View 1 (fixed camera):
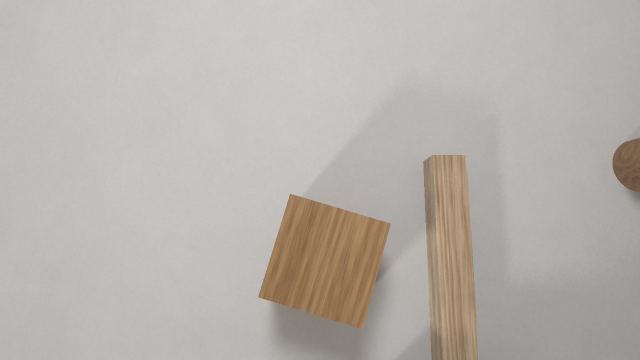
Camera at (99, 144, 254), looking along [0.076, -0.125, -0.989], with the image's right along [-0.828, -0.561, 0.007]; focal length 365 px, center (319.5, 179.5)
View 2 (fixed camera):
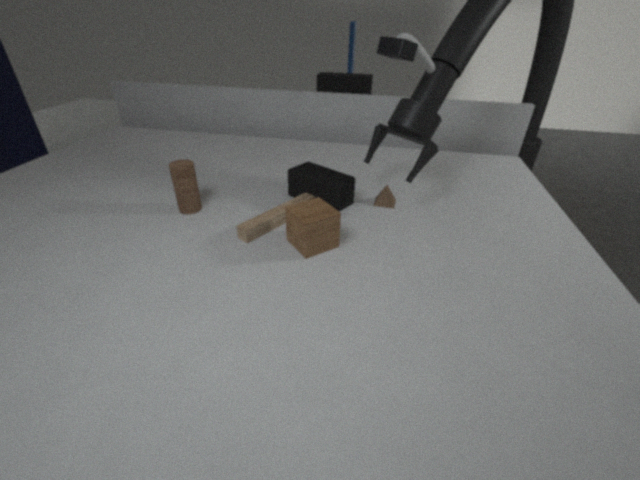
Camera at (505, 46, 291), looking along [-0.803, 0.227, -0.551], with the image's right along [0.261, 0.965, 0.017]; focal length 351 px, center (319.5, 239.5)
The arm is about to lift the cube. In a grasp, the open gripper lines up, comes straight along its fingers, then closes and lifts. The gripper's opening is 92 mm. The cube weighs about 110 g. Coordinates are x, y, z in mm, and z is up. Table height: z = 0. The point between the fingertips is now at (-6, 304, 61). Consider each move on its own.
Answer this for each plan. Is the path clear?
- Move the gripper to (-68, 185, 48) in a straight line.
No.
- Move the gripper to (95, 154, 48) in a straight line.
No.
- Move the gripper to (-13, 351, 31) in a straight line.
Yes.
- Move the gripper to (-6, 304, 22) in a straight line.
Yes.
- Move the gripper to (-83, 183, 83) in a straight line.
Yes.
